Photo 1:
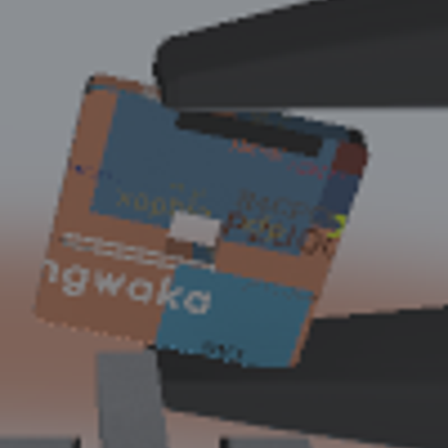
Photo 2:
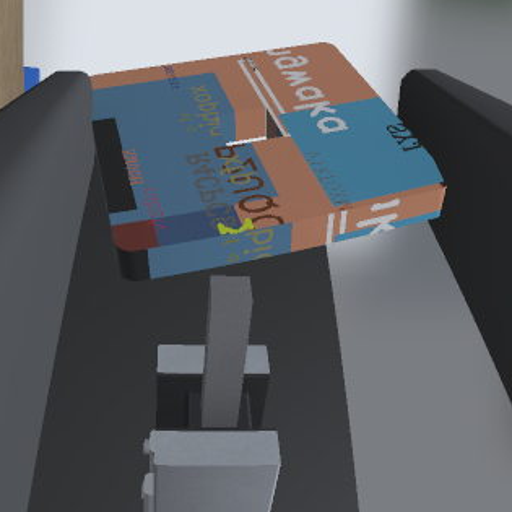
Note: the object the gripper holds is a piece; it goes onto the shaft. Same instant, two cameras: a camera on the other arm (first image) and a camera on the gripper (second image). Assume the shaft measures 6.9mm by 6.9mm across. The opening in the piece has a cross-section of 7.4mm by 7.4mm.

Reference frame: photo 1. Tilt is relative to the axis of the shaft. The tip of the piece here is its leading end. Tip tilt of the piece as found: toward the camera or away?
As found, the tip is tilted 4° away from the camera.
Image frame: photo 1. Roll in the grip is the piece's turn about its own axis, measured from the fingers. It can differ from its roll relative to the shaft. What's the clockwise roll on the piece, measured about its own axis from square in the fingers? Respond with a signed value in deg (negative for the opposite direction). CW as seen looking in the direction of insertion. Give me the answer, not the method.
-12
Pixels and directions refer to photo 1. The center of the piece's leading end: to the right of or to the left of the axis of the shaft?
right
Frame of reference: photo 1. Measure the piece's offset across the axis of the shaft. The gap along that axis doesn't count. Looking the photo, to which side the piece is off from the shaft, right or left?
Right
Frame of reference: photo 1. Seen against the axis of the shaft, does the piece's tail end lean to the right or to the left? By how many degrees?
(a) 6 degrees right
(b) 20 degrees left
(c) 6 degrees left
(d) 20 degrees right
a
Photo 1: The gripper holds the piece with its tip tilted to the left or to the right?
The tip is tilted to the left.
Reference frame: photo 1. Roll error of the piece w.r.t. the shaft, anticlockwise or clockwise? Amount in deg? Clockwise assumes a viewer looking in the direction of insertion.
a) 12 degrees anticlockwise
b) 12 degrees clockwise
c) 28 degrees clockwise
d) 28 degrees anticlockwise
a
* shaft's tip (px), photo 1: (125,375)
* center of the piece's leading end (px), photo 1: (194,238)
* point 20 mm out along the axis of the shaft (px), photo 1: (116,290)
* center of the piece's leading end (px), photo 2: (247,155)
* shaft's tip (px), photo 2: (231,288)
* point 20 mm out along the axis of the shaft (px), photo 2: (239,191)
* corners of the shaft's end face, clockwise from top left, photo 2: (210,275), (249,276), (252,301), (211,301)
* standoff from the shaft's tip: 33.1 mm
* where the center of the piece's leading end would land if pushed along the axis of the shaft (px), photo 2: (231,335)
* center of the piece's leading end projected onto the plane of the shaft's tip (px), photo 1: (223,369)
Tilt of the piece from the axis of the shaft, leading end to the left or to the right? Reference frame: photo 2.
right
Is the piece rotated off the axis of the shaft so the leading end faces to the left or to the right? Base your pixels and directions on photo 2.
right
